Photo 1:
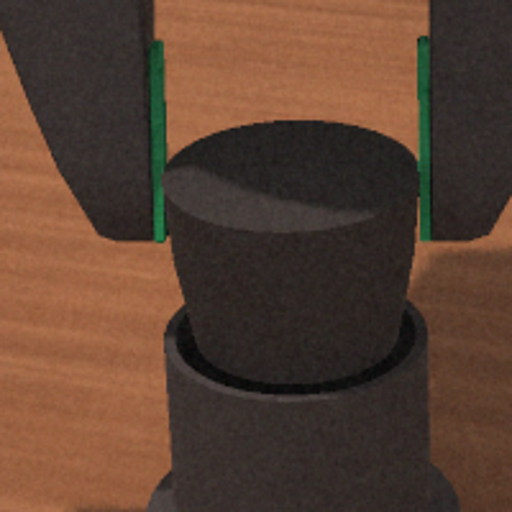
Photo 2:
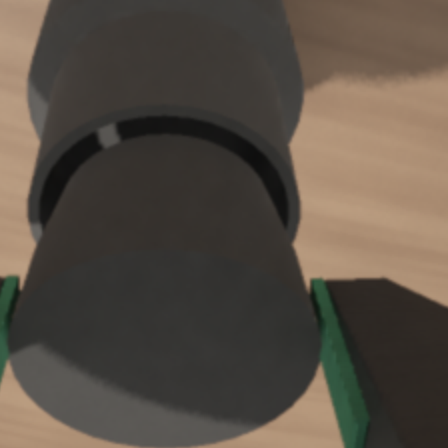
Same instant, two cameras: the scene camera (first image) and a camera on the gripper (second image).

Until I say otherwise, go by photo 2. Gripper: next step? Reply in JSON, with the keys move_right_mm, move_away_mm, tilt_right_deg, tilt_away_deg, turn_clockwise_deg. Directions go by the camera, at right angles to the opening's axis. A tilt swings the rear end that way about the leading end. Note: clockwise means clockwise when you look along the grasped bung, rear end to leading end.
{"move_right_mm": -0.2, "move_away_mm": 0.0, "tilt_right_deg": 0, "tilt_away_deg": 0, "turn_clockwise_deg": 0}

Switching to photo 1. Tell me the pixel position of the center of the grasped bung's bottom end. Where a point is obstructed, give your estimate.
(296, 332)

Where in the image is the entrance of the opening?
(295, 333)

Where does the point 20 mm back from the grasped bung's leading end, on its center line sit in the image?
(291, 199)

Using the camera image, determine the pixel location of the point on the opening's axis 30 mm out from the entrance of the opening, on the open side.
(286, 131)

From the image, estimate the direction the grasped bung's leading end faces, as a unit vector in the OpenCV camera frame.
[0.07, 0.91, 0.40]

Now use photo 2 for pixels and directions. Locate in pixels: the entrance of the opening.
(163, 220)

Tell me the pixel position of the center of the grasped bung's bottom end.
(165, 221)

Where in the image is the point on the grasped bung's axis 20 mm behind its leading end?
(164, 337)

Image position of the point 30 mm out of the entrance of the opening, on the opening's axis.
(162, 407)

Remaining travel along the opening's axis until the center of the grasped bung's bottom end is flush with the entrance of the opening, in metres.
0.000 m

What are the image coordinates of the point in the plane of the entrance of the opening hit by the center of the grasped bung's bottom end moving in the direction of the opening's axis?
(165, 220)

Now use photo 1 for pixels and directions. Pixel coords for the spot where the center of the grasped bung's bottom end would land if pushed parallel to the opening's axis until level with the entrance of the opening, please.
(296, 333)
